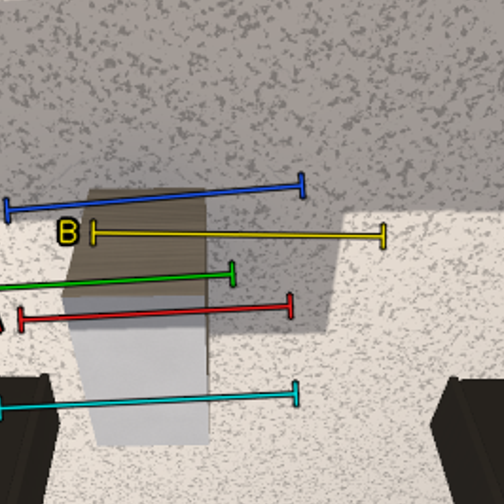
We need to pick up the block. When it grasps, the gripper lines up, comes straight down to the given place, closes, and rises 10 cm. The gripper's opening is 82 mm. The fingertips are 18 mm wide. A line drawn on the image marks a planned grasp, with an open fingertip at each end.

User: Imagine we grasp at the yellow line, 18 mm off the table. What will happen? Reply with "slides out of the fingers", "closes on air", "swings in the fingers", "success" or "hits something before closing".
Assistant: hits something before closing
